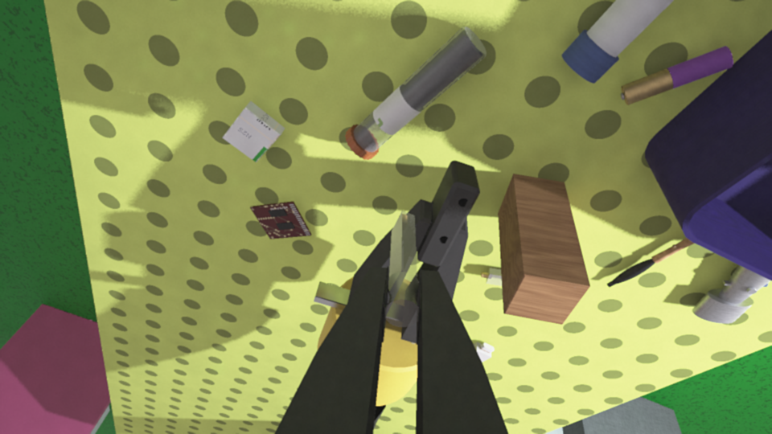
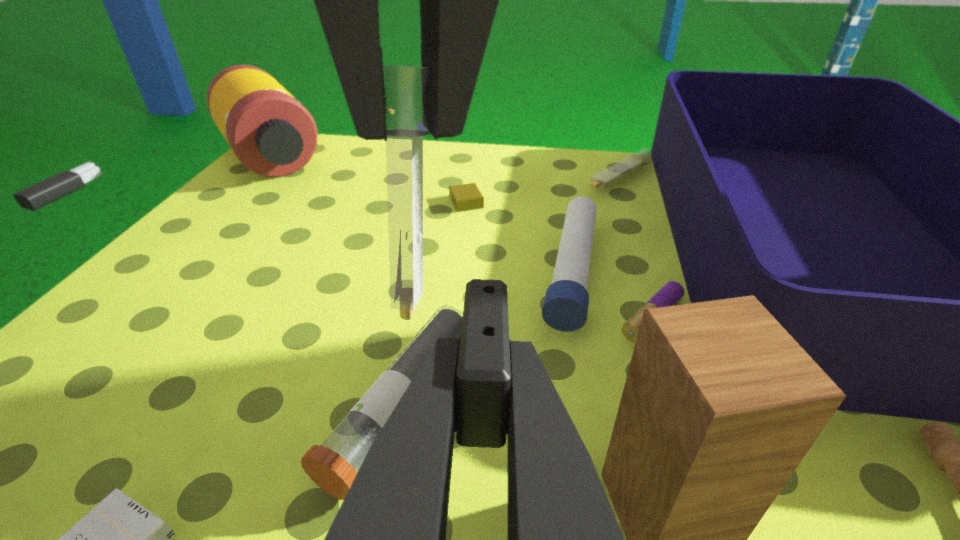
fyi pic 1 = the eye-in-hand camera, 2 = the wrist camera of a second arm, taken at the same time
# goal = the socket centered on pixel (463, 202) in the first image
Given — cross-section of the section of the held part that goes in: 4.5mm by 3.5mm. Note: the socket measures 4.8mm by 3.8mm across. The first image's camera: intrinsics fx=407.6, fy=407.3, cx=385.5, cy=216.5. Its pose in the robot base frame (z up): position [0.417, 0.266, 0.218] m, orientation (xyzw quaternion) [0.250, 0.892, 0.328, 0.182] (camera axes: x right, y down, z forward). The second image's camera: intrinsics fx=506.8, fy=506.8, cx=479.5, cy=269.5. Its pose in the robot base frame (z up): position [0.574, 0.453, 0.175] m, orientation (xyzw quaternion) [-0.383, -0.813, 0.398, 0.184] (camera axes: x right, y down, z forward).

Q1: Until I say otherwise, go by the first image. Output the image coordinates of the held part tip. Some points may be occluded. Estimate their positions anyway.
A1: [403, 217]
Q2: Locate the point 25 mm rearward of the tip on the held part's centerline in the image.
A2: [402, 246]
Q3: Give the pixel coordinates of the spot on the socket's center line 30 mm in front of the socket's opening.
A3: [469, 241]
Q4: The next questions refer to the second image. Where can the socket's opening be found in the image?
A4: [490, 289]
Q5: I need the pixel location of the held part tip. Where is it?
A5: [407, 316]
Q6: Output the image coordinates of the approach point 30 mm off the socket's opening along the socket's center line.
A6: [494, 199]
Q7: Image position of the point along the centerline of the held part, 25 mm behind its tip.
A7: [406, 233]
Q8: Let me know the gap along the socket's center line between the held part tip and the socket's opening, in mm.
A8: 0.3 mm
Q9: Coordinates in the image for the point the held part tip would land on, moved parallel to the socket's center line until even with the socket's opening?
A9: [407, 317]
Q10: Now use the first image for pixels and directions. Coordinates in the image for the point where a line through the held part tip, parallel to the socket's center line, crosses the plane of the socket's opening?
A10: [403, 217]
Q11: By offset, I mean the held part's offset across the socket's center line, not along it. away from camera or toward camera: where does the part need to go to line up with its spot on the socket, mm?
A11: toward camera, 7.2 mm
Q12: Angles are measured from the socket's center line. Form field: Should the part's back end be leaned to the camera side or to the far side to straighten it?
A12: The back end should be leaned 4° to the far side.
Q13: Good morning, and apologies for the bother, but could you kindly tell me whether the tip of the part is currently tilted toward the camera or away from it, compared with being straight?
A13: Away
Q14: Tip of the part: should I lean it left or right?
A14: Right.
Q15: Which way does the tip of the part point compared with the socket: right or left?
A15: Left
